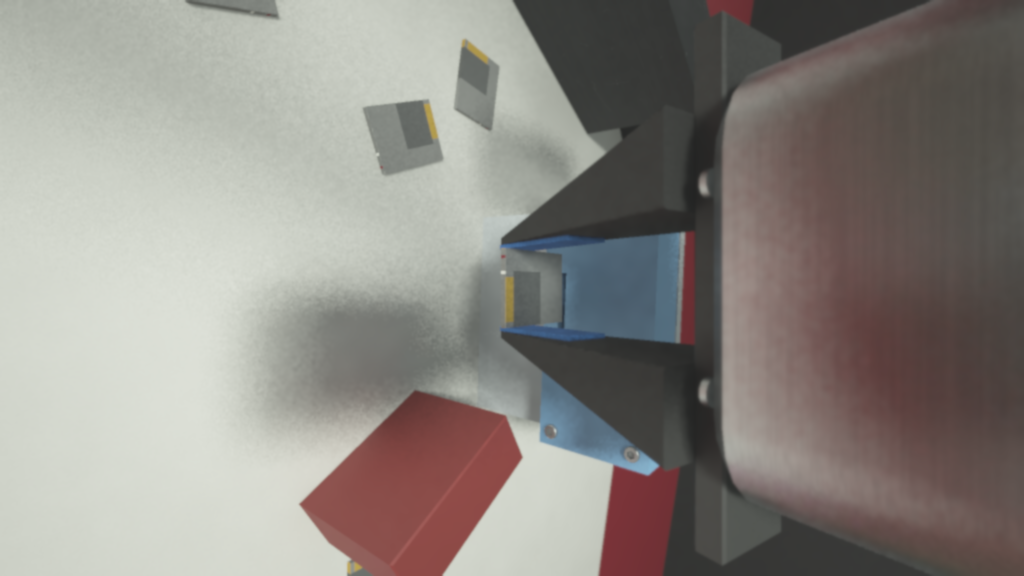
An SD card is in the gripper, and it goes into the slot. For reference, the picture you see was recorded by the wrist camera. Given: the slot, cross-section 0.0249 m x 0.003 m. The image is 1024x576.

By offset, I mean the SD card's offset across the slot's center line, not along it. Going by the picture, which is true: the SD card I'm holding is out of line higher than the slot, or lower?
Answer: higher
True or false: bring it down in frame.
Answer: True
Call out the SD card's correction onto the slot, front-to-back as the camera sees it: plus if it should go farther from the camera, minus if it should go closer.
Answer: +2.6 mm
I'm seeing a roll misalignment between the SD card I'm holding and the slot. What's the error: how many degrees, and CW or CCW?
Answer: 2.6° CCW
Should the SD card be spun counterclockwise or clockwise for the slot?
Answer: Clockwise
